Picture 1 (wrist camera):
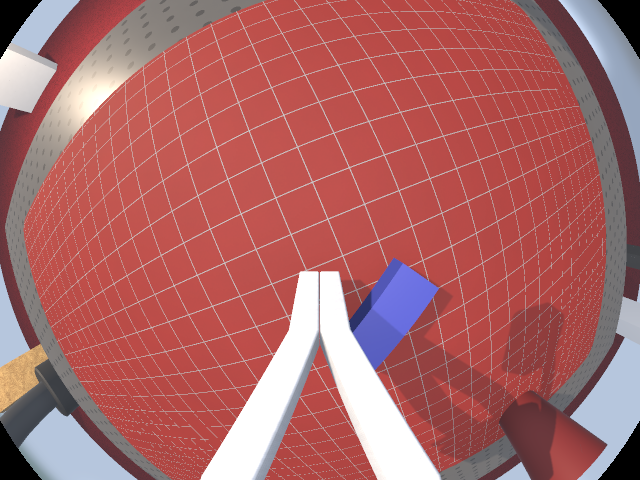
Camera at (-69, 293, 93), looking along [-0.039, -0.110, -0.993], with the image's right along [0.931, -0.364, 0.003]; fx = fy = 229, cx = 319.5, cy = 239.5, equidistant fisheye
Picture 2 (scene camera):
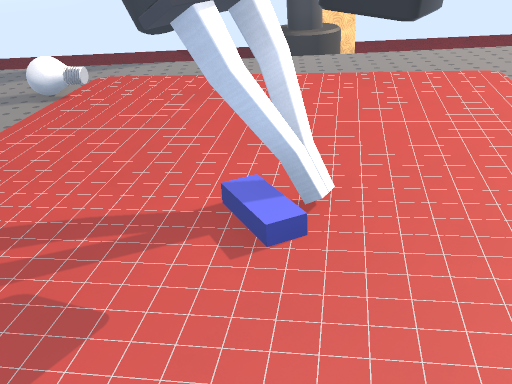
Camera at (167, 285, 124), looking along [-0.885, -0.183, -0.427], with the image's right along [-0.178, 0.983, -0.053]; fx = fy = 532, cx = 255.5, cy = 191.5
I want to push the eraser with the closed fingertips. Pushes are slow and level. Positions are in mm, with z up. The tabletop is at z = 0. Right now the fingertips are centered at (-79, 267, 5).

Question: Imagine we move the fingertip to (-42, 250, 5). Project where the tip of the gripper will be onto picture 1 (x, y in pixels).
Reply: (414, 284)

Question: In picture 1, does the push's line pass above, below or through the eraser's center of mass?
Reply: Above it

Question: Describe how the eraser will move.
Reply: It slides, and turns clockwise by about 40° (seen from above).
